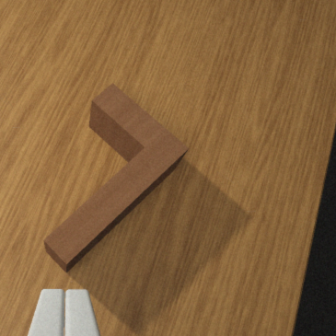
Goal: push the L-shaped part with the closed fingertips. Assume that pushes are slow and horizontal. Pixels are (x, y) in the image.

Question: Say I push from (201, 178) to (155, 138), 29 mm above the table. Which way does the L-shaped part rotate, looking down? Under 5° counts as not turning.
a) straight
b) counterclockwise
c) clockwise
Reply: b
